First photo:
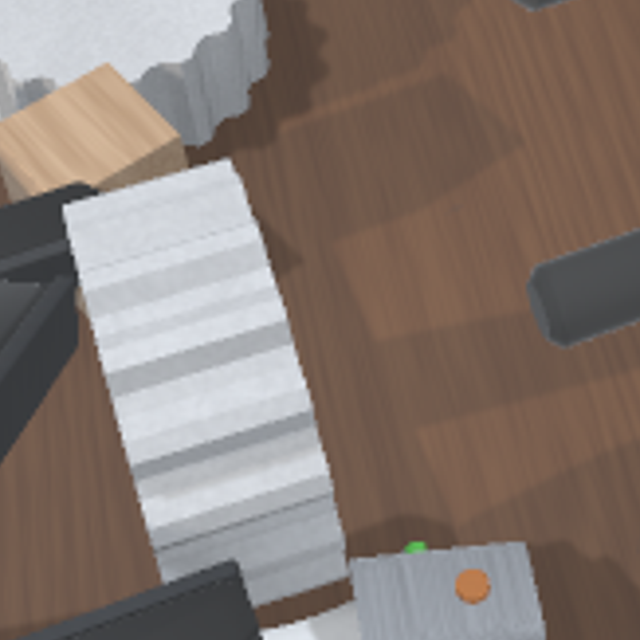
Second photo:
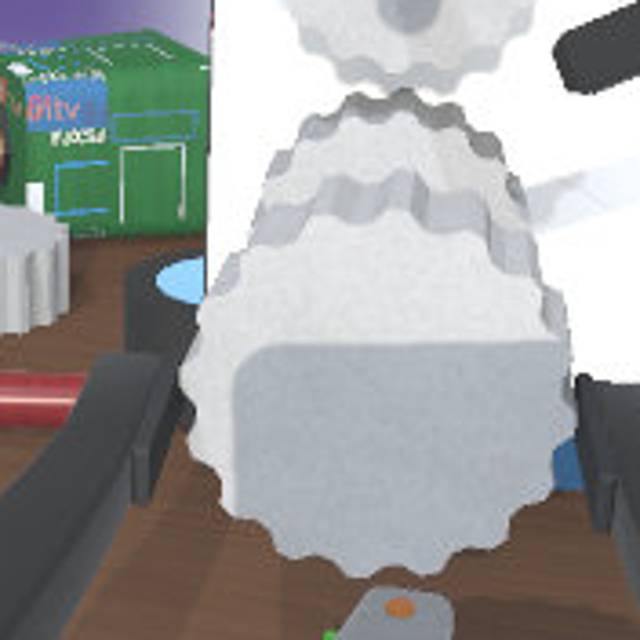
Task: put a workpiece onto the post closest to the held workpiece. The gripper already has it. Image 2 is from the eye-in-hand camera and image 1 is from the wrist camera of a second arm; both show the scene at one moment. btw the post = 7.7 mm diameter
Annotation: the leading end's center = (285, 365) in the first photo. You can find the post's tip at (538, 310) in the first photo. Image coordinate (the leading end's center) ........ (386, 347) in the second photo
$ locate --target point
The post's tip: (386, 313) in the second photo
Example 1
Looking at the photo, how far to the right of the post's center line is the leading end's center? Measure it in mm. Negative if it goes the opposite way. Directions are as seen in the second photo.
+0.2
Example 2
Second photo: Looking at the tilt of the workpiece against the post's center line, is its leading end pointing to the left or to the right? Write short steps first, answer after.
Leading end at (386, 347)
10 mm back along its center line: (380, 385)
If it were straight, that would be at (384, 387)
The difference has a component of 4.7 px to the left
At about 10.92 px/mm, that's 4.7 / 10.92 = 0.4 mm
Its back end leans asin(0.4 / 10) = 2° that way, so its leading end points to the right
So: right
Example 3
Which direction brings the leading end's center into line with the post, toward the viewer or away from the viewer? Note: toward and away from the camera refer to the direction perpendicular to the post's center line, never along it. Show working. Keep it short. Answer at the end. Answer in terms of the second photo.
The second photo: leading end at (386, 347), post at (386, 313)
The first photo: leading end at (285, 365), post at (538, 310)
Let g be the gap along the axis, d the offset away from the second photo's camera, and s the offset to the right in the second photo
s ≈ 0.2 mm
In the second photo it looks 3.3 mm out along the axis: 0.35 g + 0.94 d = 3.3
In the first photo it looks 21.3 mm out along the axis: 0.98 g + 0.15 d - 0.12 s = 21.3
Solving: g = 22.5 mm, d = -4.9 mm
So: away
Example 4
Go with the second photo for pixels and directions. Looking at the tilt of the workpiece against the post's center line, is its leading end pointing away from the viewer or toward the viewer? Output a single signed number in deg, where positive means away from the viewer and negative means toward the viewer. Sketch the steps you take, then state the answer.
If it were straight, the workpiece would be seen about 21° from end-on
It's seen about 21° from end-on
Its back end leans 21 - 21 = 0°
So: 0
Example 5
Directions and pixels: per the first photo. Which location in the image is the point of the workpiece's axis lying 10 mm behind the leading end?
(168, 401)
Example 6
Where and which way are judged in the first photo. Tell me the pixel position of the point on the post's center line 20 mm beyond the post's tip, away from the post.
(320, 388)
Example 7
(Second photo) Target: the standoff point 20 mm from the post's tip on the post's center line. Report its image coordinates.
(382, 382)
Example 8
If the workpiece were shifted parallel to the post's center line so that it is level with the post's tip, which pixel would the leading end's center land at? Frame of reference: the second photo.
(390, 272)
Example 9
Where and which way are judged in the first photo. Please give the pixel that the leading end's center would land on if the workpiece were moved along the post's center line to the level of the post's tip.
(535, 277)
